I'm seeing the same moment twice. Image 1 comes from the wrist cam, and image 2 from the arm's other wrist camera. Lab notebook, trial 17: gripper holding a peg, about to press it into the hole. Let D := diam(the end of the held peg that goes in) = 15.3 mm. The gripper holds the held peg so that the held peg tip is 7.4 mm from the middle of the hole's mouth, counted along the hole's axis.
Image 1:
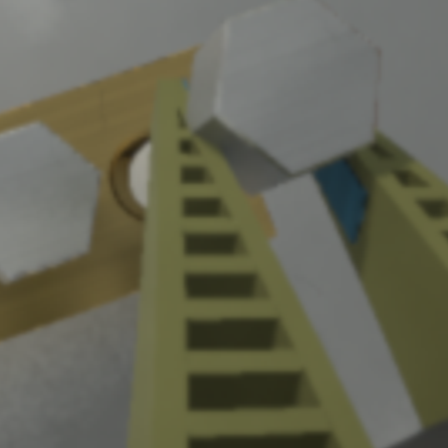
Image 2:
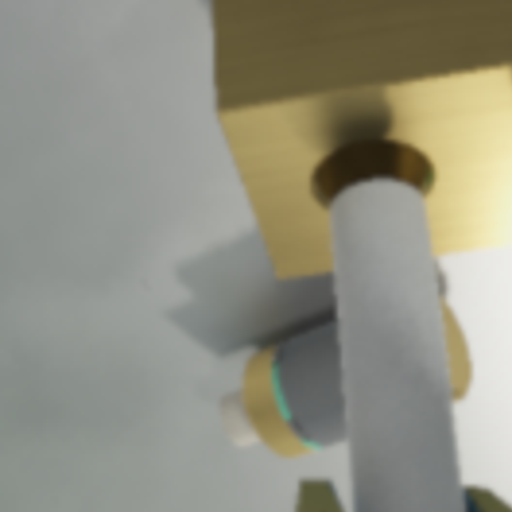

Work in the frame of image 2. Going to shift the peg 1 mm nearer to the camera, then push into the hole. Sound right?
Not yet. That move goes the wrong way. Shift the peg 1 mm further from the camera. Then push it straight in.
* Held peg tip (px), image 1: (165, 177)
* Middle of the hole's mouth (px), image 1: (156, 176)
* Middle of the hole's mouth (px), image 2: (373, 181)
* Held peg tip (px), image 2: (377, 211)
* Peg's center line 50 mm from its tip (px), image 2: (408, 507)
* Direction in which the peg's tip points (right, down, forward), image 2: [0.04, -0.87, 0.49]
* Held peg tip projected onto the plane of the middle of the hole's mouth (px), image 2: (372, 175)
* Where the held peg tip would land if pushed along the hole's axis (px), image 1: (158, 182)
